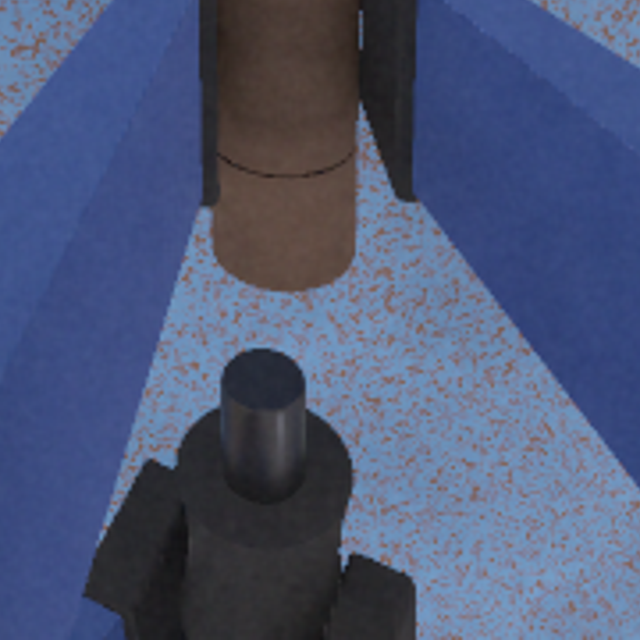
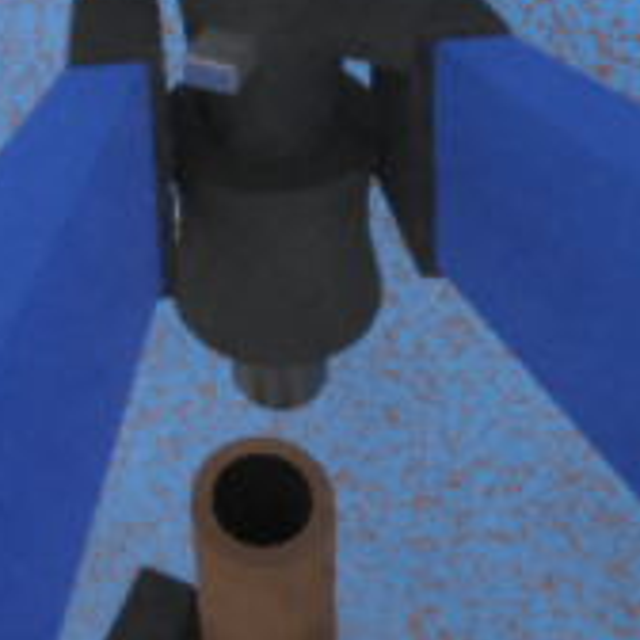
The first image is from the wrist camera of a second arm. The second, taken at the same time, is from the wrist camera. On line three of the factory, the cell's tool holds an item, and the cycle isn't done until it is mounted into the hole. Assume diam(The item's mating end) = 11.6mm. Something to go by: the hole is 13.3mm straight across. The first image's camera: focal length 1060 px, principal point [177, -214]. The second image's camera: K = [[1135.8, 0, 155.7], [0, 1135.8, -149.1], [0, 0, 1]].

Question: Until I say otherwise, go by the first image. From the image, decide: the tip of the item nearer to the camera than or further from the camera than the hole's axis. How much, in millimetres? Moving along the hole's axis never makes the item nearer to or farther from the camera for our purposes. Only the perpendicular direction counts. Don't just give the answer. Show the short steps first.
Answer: The first image: tip at [263, 378], hole at [283, 243]
The second image: tip at [279, 372], hole at [261, 498]
Let g be the gap along the axis, d the offset away from the first image's camera, and s the offset to the right in the first image
s ≈ -2.7 mm
In the first image it looks 16.9 mm out along the axis: 0.81 g - 0.59 d - 0.01 s = 16.9
In the second image it looks 13.2 mm out along the axis: 0.6 g + 0.76 d + 0.25 s = 13.2
Solving: g = 21.7 mm, d = 1.1 mm
So: further, 1.1 mm

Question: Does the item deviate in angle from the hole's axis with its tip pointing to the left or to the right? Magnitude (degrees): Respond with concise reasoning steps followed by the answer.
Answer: Tip at [263, 378]
30 mm back along its center line: [264, 558]
If it were straight, that would be at [264, 558]
The difference has a component of 0.0 px to the right
At about 7.11 px/mm, that's 0.0 / 7.11 = 0.0 mm
Its back end leans asin(0.0 / 30) = 0° that way
So: 0°

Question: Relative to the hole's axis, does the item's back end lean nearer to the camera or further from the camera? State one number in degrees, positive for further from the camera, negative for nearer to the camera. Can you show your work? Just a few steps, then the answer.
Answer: Tip at [263, 378]
30 mm back along its center line: [264, 558]
If it were straight, that would be at [264, 558]
The difference has a component of 0.0 px nearer to the camera
At about 6.6 px/mm, that's 0.0 / 6.6 = 0.0 mm
Its back end leans asin(0.0 / 30) = 0° that way
So: 0

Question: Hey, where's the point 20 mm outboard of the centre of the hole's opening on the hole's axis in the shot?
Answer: [283, 374]

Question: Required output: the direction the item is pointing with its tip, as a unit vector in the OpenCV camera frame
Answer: [-0.02, -0.97, -0.22]

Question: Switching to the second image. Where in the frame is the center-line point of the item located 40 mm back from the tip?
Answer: [268, 99]

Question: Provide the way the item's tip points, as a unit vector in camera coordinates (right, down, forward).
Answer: [0.07, 0.91, 0.40]

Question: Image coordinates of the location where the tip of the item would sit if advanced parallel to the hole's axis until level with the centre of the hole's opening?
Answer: [284, 496]

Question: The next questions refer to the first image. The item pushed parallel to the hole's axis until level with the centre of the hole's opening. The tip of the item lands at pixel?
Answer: [262, 236]
